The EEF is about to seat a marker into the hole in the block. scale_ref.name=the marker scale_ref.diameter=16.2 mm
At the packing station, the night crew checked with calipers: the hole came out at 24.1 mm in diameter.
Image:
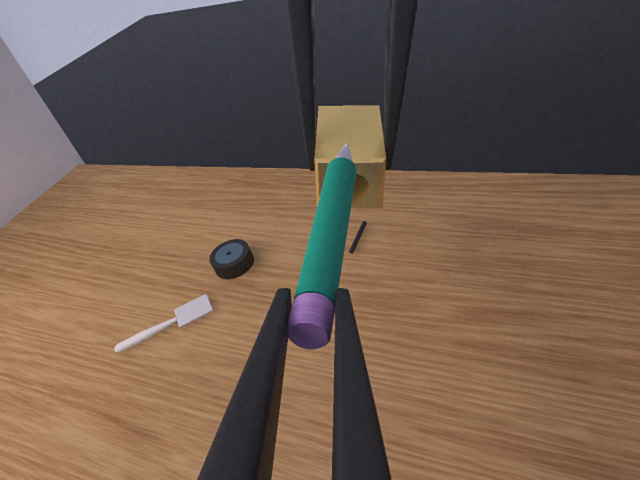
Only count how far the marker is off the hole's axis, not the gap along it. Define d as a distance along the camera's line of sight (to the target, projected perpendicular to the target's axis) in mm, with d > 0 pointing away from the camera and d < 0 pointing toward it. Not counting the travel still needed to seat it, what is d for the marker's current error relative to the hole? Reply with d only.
-33
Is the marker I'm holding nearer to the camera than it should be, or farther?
It's nearer than it should be.
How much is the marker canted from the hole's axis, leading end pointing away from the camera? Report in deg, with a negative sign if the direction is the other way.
3
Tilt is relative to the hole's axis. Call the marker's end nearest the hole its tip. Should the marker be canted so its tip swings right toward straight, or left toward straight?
Left
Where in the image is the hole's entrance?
[350, 189]
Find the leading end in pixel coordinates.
[347, 144]
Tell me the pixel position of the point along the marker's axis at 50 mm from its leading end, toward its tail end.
[337, 189]
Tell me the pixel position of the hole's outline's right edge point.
[369, 188]
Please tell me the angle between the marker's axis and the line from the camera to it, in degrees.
28°
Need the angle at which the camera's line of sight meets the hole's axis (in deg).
35°
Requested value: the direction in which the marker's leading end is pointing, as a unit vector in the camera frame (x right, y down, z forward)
[0.13, -0.61, 0.78]
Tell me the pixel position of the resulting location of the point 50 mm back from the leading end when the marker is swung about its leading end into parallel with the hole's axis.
[348, 193]
